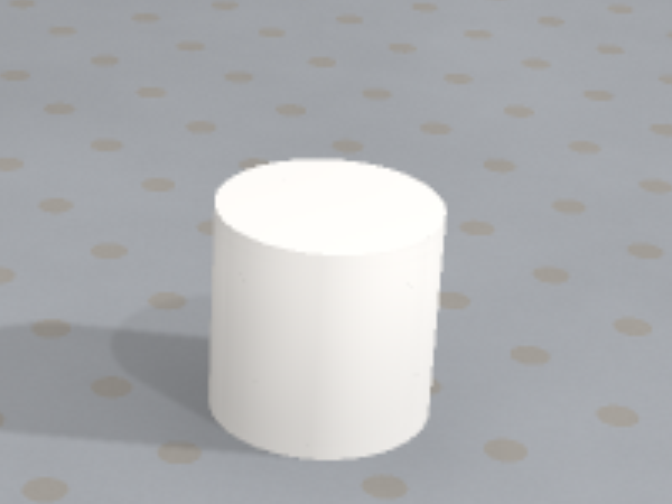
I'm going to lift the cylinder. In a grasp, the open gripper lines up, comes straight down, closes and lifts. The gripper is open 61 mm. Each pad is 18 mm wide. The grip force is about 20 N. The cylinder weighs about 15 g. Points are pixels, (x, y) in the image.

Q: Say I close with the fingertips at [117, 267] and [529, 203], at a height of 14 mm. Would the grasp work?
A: No
